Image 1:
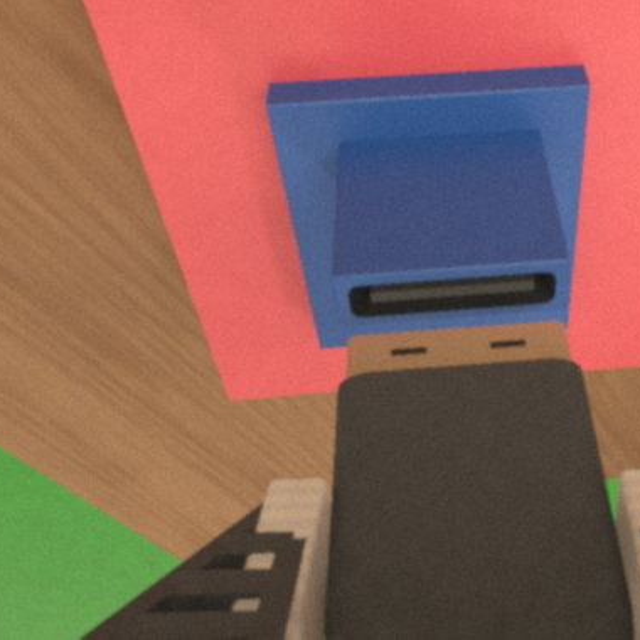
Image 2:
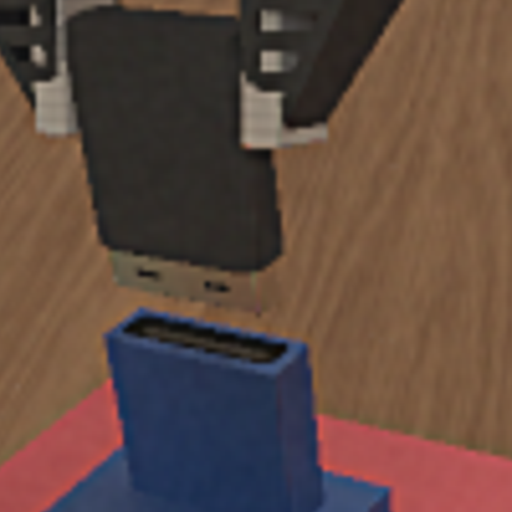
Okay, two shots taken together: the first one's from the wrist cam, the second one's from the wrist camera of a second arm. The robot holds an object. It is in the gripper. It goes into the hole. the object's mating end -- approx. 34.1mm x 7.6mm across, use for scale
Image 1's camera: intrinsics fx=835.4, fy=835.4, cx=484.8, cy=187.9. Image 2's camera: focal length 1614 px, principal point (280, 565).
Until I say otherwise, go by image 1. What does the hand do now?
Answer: It's lined up and straight, so guide it straight in.
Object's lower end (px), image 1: (457, 342)
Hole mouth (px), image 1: (453, 295)
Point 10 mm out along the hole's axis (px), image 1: (457, 342)
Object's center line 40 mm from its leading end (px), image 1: (478, 603)
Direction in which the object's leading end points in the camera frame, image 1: [-0.09, -0.66, 0.75]
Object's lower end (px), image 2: (197, 291)
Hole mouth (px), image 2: (203, 338)
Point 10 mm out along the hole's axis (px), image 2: (196, 290)
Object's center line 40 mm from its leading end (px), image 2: (164, 77)
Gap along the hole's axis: 10 mm
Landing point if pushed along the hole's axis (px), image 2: (204, 338)
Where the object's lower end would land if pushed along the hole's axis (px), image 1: (453, 294)
